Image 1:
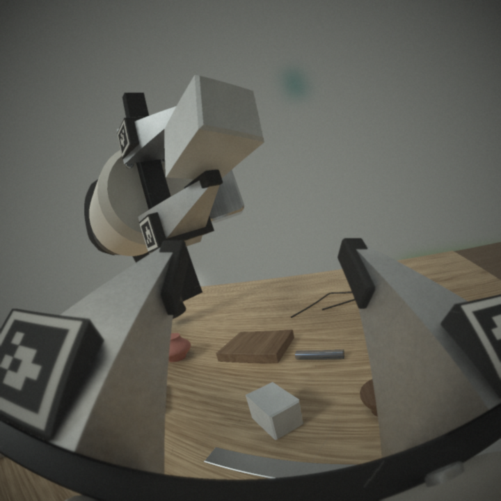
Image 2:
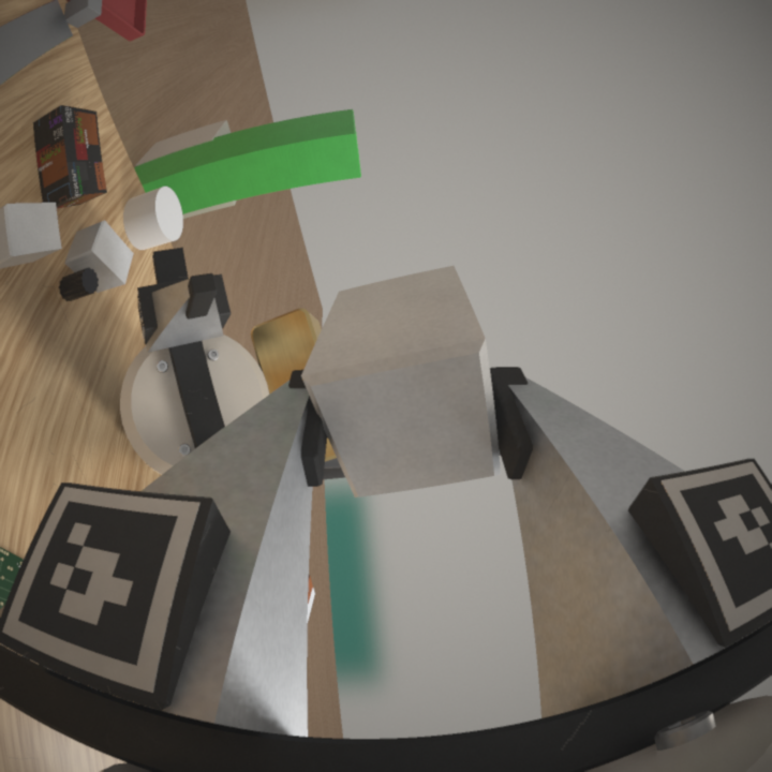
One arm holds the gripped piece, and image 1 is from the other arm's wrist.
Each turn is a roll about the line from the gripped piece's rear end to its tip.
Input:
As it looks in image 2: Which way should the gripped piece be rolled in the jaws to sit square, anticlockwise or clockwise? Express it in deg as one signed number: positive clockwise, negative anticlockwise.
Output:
+14
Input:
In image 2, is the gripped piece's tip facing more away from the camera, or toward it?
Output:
Away
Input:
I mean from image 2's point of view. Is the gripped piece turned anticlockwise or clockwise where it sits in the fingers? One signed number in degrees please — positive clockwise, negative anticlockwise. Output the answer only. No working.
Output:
-14
